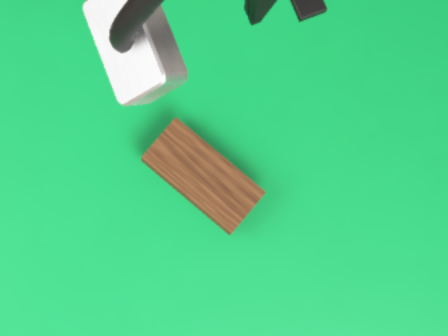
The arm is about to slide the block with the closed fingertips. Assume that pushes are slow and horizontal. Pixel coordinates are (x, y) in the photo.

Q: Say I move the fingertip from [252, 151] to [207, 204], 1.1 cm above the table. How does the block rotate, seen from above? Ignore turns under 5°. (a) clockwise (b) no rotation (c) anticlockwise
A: a
